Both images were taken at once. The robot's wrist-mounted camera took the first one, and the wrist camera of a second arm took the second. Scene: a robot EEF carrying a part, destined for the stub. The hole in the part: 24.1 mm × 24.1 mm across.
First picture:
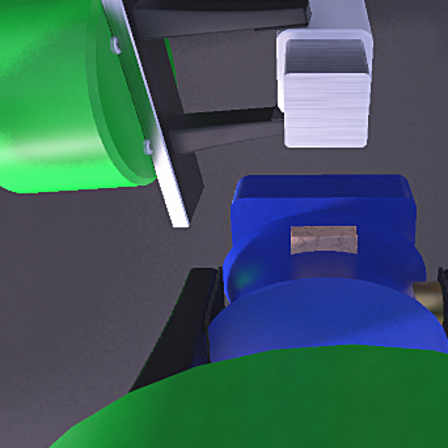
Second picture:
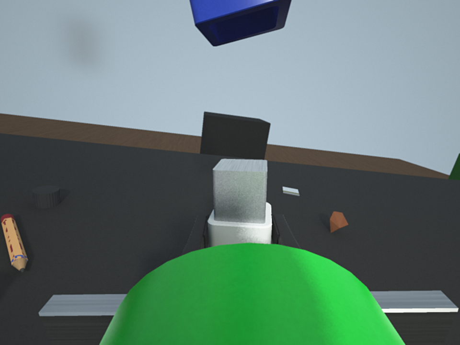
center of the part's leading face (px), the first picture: (323, 249)
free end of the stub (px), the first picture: (326, 111)
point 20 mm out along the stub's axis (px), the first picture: (328, 152)
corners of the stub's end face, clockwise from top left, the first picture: (283, 73), (370, 73), (366, 147), (285, 147)
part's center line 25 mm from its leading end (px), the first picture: (324, 328)
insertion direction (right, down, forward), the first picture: [-0.01, -0.54, 0.84]
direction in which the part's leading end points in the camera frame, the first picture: [0.00, -0.35, 0.93]
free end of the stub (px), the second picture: (241, 164)
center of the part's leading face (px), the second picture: (245, 26)
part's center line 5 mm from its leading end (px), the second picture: (242, 12)
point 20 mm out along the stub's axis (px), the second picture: (242, 118)
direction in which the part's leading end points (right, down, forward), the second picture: [0.21, 0.95, 0.24]
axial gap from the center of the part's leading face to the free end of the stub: 54.0 mm
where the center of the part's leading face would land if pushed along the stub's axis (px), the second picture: (243, 165)
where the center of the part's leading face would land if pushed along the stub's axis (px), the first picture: (318, 115)
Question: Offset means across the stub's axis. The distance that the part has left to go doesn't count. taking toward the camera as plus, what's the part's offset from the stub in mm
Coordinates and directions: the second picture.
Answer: +2.1 mm
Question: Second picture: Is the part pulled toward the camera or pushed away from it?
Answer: pulled
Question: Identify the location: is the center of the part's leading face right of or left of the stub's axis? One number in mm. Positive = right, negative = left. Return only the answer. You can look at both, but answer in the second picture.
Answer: +0.8
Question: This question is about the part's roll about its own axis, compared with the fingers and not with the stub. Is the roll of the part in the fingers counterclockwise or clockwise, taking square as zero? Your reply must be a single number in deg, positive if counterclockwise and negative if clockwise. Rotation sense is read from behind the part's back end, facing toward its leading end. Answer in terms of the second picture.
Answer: +1
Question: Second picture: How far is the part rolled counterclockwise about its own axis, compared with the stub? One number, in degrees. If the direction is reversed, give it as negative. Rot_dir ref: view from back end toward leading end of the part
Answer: +1
